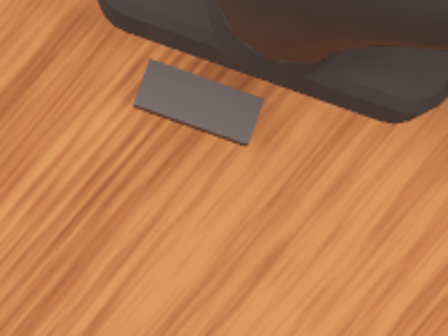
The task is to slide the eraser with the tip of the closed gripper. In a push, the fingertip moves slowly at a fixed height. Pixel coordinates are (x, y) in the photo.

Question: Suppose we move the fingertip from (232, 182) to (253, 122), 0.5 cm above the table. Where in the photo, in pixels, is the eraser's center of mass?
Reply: (198, 103)

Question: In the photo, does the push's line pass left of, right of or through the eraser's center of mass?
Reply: Right of it

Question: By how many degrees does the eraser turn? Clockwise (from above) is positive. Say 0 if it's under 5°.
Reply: -30
